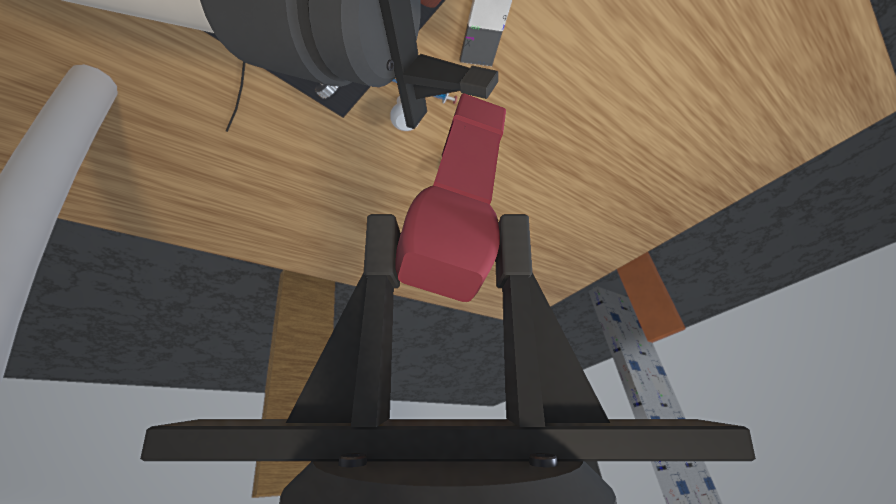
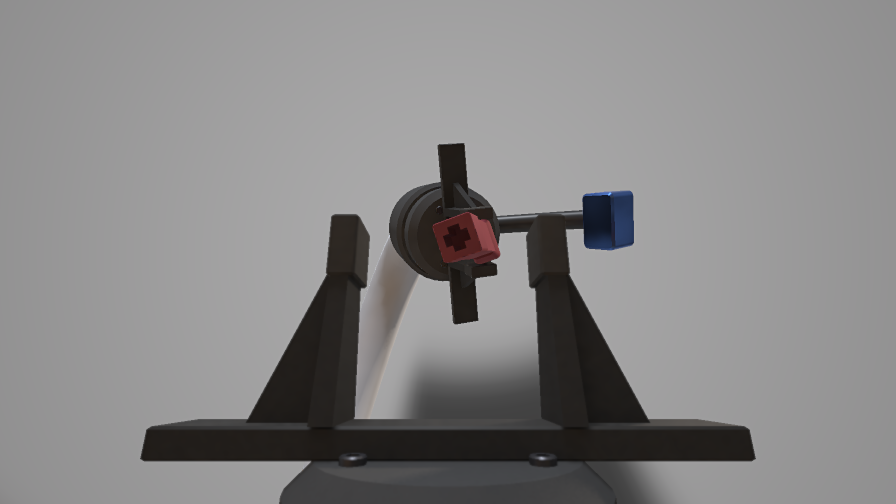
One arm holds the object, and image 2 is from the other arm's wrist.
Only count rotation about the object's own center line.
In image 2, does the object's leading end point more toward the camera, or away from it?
toward

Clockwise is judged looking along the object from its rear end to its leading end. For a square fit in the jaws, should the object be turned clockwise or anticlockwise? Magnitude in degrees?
16° anticlockwise
